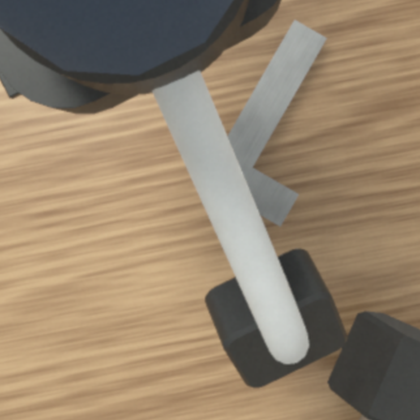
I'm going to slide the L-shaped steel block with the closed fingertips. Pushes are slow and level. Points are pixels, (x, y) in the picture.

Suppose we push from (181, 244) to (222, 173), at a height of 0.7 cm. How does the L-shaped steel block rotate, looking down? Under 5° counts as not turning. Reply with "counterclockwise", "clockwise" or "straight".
straight
